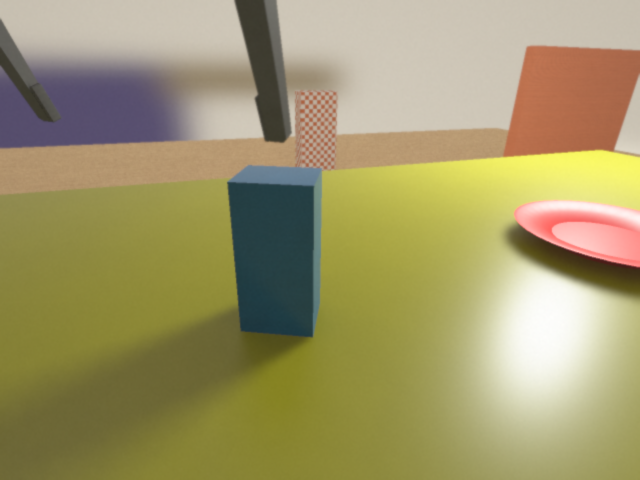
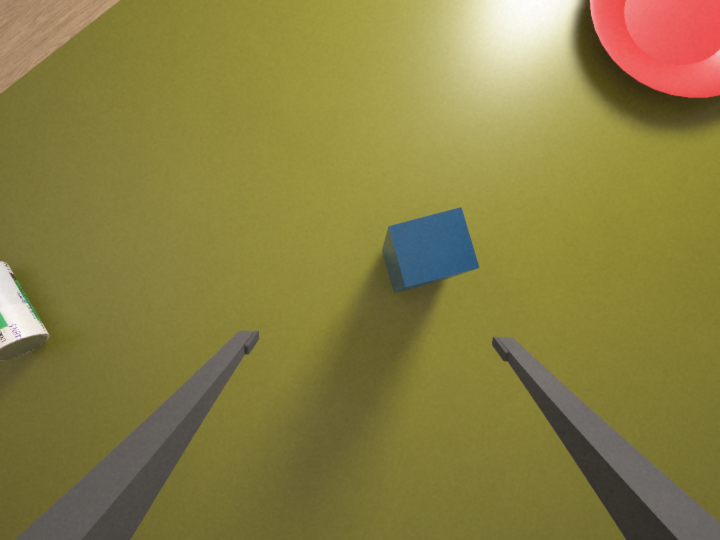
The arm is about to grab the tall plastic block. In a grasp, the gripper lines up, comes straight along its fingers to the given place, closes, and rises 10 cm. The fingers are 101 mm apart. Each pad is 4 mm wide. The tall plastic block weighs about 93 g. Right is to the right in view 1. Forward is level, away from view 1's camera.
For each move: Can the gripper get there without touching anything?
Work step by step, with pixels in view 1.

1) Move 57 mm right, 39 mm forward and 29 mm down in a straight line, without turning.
Path of the gripper's tip: [150, 128] to [304, 179]
Height above the table: 106 mm to 77 mm
Nothing is in the way.
Answer: Yes
